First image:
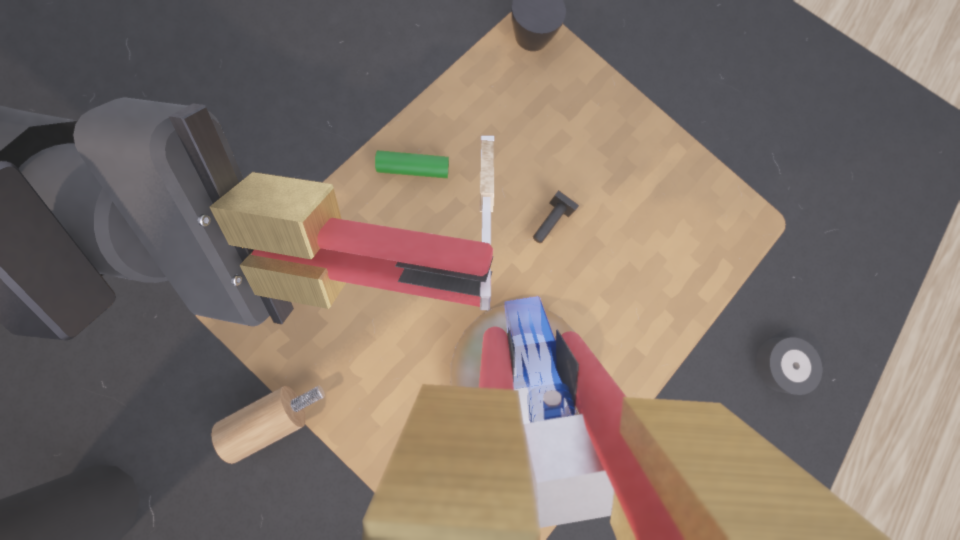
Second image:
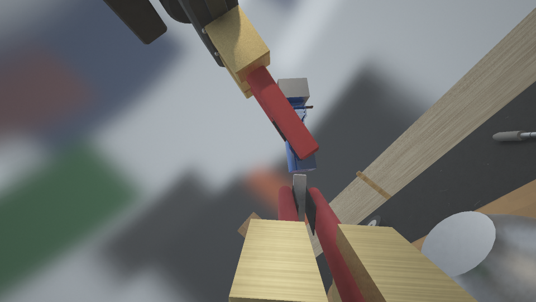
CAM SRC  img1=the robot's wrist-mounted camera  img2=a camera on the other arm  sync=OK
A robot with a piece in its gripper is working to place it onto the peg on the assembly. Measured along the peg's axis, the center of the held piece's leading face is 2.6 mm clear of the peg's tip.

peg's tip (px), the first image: [485, 304]
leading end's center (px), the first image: [523, 316]
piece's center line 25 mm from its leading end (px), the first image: [537, 364]
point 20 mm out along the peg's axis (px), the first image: [484, 346]
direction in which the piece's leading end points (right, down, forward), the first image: [-0.11, -0.55, 0.83]
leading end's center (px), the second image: [302, 170]
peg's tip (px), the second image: [299, 174]
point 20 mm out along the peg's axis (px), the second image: [301, 144]
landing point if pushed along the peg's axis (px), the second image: [302, 174]
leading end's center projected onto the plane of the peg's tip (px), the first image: [522, 311]
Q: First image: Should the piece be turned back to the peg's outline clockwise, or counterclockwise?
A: clockwise
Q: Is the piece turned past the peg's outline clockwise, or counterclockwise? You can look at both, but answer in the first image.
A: counterclockwise
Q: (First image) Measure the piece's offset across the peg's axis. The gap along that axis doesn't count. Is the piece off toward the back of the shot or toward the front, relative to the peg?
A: Toward the back
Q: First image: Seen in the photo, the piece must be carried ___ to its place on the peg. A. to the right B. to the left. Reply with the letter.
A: B
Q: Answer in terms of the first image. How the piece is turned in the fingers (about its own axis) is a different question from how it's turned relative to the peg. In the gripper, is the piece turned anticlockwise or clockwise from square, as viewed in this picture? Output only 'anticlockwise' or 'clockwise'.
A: anticlockwise
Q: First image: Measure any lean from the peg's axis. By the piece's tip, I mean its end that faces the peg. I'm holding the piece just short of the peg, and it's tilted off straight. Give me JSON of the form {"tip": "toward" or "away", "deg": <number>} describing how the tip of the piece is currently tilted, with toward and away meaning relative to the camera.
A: {"tip": "away", "deg": 9.2}
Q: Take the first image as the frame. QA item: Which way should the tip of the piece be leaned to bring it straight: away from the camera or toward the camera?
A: The tip should be leaned 9.2° toward the camera.
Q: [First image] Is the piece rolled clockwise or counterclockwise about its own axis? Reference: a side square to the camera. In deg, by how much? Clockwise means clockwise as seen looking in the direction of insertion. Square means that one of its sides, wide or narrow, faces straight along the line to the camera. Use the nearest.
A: 9.1° clockwise
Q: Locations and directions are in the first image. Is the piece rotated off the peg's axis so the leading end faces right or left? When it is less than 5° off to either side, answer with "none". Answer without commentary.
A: left
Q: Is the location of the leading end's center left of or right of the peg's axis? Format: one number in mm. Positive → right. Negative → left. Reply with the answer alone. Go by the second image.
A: +1.8
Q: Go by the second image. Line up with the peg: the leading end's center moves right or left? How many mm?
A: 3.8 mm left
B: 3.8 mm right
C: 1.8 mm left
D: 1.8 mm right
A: C
